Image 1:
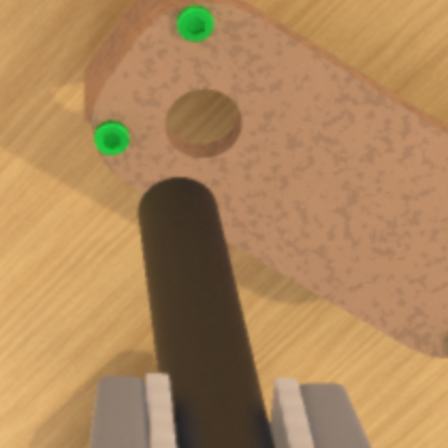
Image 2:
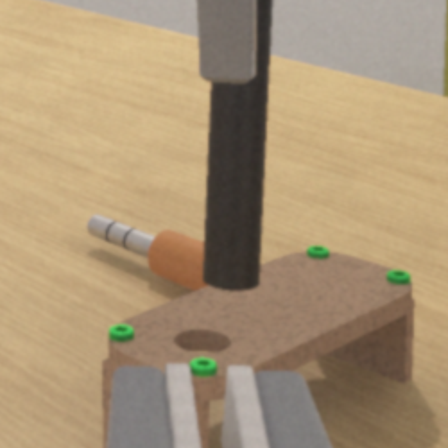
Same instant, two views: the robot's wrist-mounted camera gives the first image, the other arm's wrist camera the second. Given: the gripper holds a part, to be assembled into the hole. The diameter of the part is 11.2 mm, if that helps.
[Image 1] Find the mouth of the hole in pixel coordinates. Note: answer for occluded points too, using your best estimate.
(203, 124)
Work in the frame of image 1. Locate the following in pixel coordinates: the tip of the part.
(177, 211)
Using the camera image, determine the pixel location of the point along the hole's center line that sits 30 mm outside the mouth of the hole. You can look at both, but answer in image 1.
(224, 228)
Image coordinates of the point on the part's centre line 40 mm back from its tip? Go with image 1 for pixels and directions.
(212, 404)
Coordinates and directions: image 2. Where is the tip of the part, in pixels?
(230, 280)
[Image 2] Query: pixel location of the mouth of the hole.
(202, 341)
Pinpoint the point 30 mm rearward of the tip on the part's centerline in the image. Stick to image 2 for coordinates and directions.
(237, 131)
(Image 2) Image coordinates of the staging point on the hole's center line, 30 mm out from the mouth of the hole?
(203, 198)
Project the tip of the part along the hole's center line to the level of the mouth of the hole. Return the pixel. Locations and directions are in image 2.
(230, 353)
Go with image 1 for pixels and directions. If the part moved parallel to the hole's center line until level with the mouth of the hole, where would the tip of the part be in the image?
(170, 160)
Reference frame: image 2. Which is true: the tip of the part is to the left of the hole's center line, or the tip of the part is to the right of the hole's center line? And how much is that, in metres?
right, 0.0055 m
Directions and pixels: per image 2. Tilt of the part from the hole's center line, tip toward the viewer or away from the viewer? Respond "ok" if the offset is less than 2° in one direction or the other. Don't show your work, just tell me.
ok
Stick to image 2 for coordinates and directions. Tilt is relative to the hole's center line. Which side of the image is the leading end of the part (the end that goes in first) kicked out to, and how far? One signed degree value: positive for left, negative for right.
2°
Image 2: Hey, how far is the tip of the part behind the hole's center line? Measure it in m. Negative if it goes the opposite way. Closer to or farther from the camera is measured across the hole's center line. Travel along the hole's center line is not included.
-0.0054
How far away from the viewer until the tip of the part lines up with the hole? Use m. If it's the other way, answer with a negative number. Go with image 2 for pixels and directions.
0.0054
